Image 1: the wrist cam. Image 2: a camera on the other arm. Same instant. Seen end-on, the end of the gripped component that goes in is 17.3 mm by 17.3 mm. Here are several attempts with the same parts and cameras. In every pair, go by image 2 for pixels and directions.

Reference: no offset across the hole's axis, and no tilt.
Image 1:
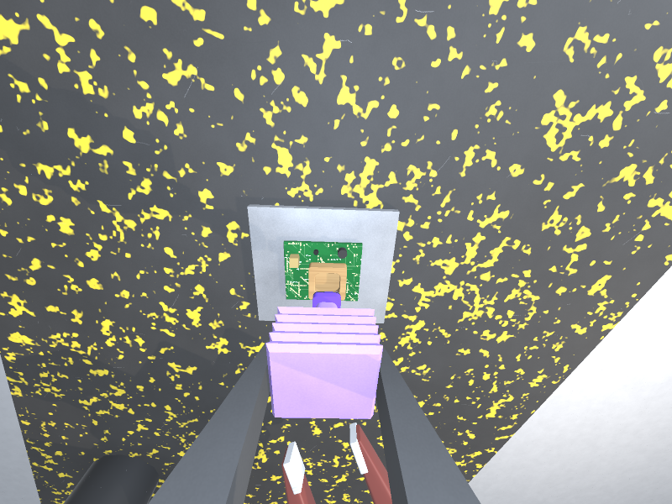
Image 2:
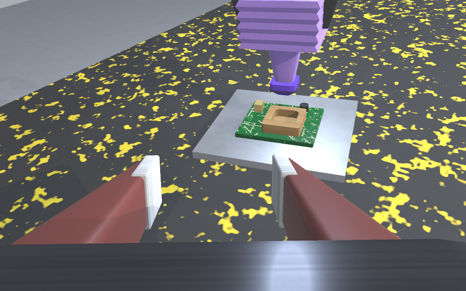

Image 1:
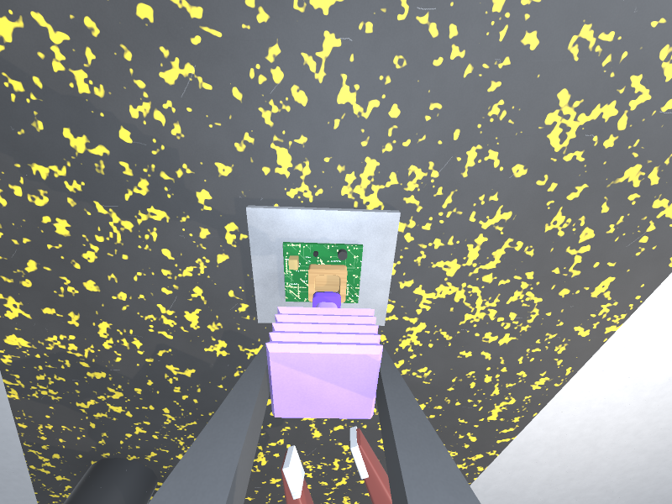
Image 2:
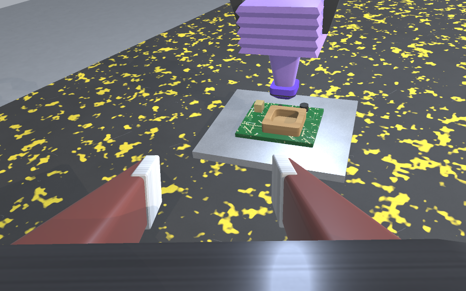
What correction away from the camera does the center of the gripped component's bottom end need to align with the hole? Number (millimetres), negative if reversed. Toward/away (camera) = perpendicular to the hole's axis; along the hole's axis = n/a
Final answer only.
0.1
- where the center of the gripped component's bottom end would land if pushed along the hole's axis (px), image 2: (284, 116)
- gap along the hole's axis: 16.2 mm

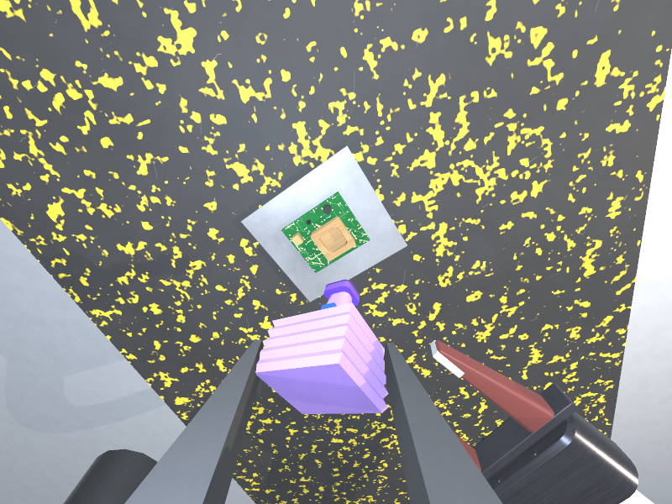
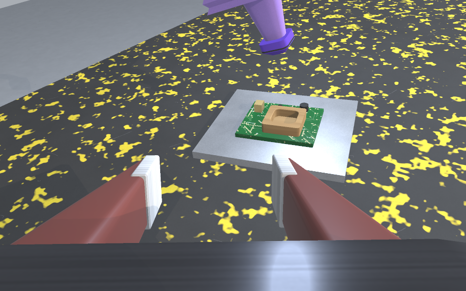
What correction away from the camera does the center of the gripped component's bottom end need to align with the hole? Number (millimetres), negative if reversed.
11.4
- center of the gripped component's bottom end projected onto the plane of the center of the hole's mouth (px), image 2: (280, 124)
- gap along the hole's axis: 52.9 mm

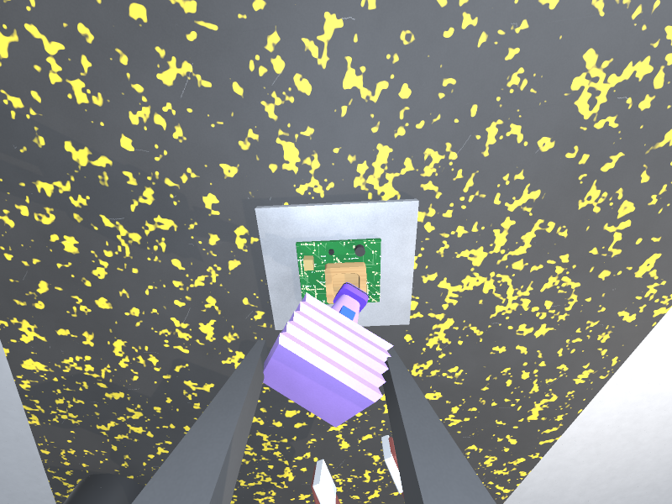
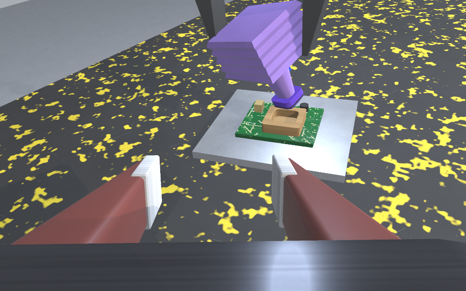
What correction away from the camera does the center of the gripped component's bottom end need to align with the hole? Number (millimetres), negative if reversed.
0.2
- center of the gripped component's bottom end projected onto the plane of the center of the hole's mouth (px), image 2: (290, 116)
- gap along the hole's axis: 9.8 mm

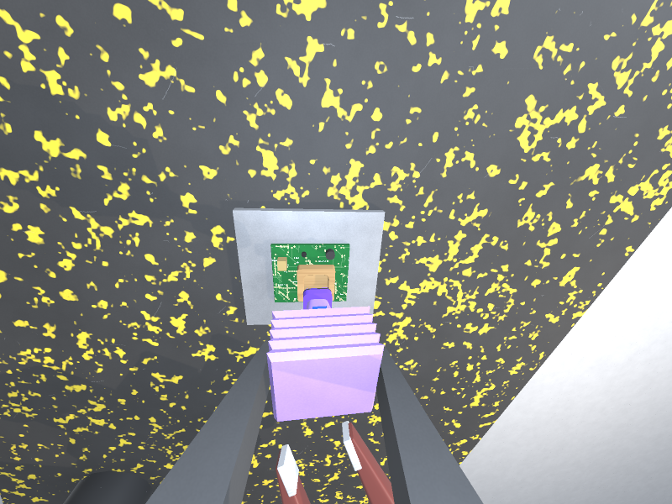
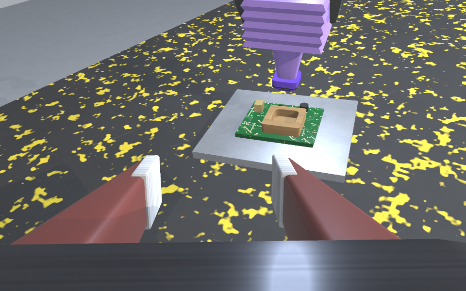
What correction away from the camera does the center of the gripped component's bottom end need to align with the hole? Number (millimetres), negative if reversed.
-4.9
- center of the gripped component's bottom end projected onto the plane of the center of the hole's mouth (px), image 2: (286, 112)
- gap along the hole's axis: 20.0 mm
